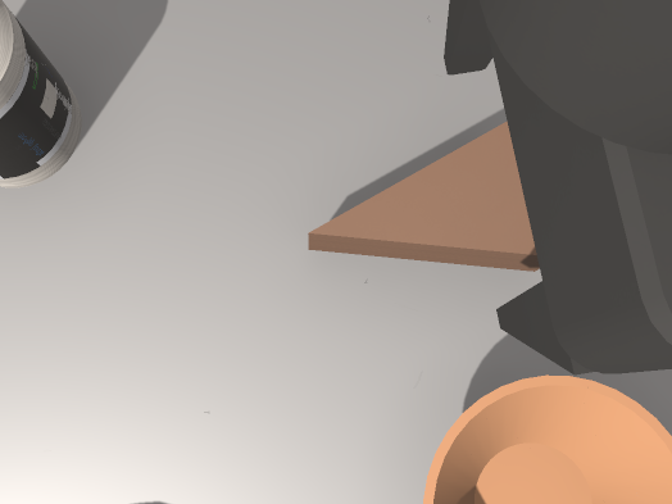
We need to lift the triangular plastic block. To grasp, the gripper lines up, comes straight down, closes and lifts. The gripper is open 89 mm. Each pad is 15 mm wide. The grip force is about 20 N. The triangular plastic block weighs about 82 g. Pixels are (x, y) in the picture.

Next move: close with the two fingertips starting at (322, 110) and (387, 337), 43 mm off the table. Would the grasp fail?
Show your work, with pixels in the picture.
Way in: clear.
Between the pads: nothing. They close 8 mm short of it.
Answer: Yes.
